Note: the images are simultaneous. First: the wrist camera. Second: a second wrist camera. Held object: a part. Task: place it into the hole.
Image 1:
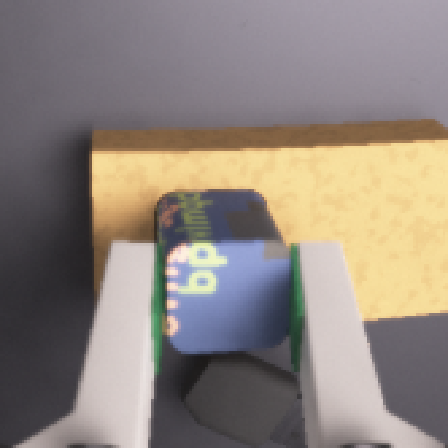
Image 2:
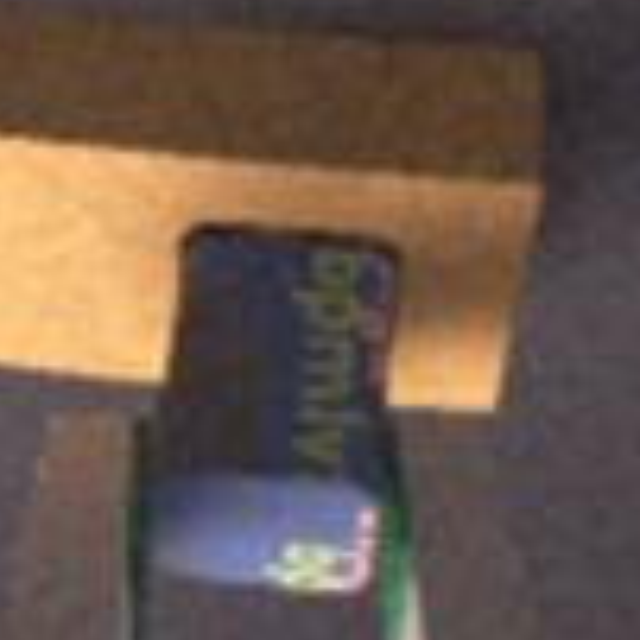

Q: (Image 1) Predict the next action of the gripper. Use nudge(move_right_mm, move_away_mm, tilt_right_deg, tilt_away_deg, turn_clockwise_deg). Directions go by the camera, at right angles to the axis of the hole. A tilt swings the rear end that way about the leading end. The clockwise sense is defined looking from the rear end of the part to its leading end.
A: nudge(-0.2, 0.6, 0, 0, 0)
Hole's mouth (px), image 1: (211, 242)
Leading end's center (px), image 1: (211, 239)
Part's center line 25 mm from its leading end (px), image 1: (228, 295)
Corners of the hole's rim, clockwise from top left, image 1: (153, 190), (268, 187), (266, 290), (154, 294)
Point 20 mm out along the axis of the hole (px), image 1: (224, 285)
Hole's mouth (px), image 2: (288, 294)
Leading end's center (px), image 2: (288, 299)
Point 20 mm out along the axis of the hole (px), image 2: (267, 469)
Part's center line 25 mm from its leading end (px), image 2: (261, 521)
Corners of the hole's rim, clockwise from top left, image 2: (176, 215), (408, 236), (391, 364), (181, 345)
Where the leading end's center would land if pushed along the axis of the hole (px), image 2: (288, 298)
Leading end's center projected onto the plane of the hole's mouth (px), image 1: (211, 239)
